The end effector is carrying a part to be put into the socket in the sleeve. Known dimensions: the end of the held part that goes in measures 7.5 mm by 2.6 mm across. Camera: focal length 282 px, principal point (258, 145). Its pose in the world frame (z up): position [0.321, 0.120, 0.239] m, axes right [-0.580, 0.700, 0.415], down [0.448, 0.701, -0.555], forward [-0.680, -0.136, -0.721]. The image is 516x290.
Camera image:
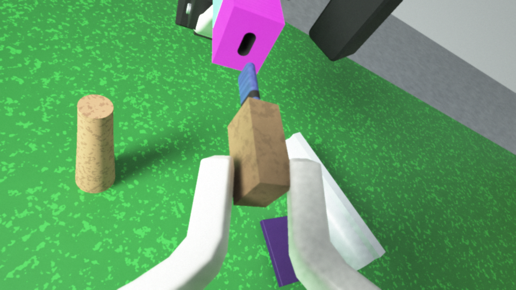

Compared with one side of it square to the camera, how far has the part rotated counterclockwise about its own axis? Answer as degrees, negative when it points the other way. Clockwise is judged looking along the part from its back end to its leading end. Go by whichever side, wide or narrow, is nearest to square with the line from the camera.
-32
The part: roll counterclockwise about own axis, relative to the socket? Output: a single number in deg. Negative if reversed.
-4
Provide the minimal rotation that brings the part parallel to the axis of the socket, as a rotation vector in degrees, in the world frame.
[0, 0, -2]
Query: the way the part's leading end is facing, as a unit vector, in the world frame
[-0.67, -0.75, 0.05]
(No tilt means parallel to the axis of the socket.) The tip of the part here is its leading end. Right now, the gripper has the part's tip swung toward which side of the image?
Left
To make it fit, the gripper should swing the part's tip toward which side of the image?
Right
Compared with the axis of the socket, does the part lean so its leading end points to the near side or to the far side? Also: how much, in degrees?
Near side, 1°
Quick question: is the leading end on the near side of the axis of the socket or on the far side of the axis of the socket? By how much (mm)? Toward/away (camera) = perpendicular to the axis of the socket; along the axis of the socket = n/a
Far side, 1.6 mm
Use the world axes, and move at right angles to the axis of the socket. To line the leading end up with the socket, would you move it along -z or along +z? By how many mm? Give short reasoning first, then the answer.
Move right ≈ 0.7 mm, along [-0.63, 0.64, 0.45]
Move to the far side ≈ -1.6 mm, along [-0.35, 0.28, -0.89]
z: 0.7 × 0.45 + -1.6 × -0.89 = 1.7 mm
Answer: +z, 1.7 mm
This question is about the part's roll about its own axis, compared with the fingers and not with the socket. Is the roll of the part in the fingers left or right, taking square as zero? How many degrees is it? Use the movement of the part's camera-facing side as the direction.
Right, 28°
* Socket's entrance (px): (246, 44)
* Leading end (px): (246, 71)
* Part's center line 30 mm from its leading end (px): (258, 166)
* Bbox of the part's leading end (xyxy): [238, 61, 254, 80]
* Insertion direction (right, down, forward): [-0.08, -0.84, 0.54]
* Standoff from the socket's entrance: 9.6 mm
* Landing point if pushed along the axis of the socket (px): (244, 49)
